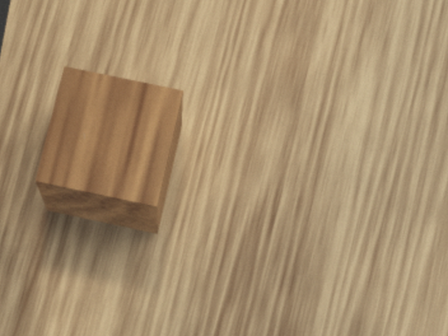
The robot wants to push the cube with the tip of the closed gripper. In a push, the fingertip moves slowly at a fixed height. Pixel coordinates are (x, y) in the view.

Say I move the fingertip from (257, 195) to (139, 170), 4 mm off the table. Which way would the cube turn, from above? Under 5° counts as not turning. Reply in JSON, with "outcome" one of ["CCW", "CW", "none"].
{"outcome": "none"}
